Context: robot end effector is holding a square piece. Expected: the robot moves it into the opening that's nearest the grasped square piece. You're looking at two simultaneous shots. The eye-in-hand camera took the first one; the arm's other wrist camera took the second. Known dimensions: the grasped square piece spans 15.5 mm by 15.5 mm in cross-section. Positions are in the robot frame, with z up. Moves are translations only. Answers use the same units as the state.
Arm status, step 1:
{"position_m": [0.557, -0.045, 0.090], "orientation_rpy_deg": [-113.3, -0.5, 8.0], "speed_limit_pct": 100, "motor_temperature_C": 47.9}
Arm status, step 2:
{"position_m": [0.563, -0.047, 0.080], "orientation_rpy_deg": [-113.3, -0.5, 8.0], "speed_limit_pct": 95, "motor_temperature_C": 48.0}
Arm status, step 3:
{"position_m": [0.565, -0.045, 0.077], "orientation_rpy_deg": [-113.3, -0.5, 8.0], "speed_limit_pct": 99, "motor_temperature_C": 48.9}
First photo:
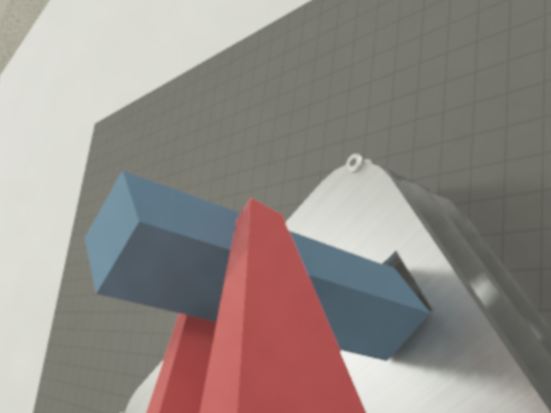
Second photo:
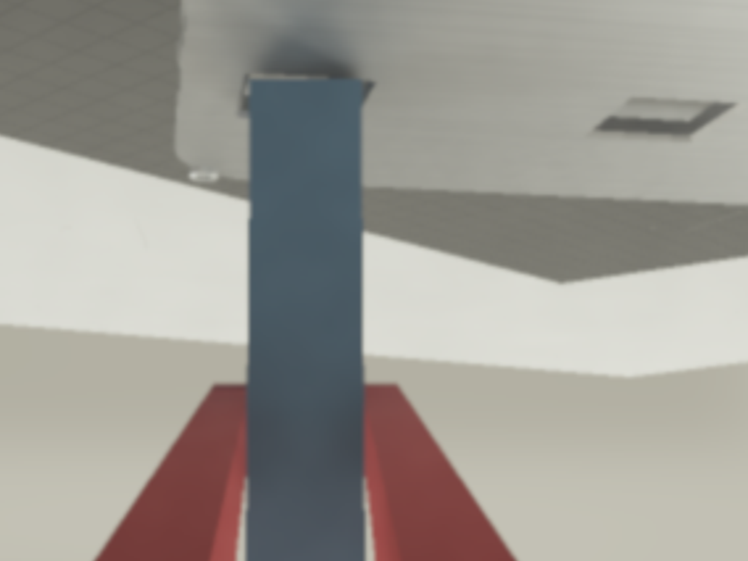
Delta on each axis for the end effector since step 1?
[0.008, 0.000, -0.013]

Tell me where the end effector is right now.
[0.565, -0.045, 0.077]
